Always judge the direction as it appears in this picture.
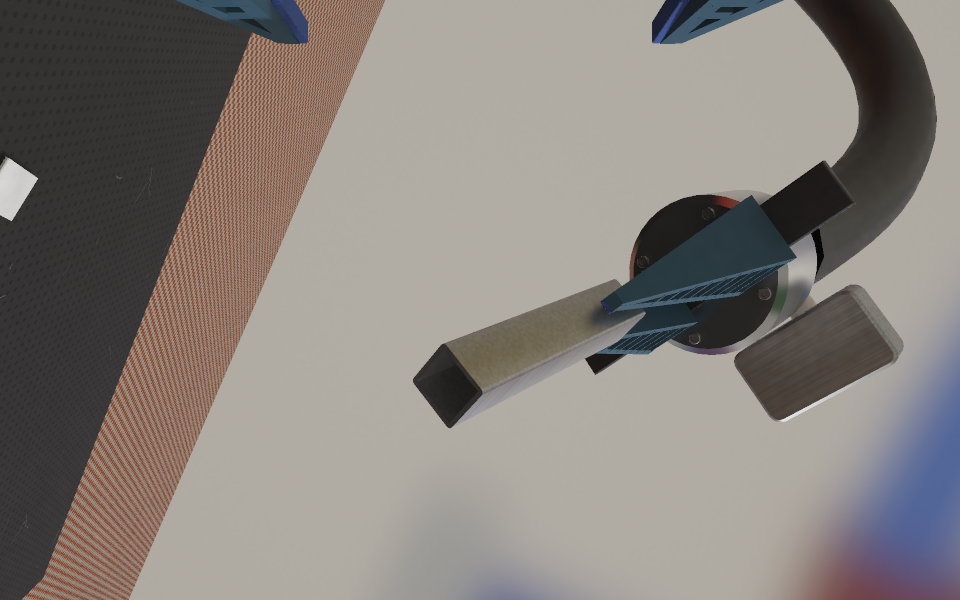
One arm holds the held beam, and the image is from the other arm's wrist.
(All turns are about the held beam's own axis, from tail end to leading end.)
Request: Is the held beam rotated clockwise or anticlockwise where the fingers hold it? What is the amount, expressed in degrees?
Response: Anticlockwise, 8.7°
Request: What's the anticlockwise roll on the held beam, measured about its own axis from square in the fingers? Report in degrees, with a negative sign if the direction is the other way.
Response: +8.7
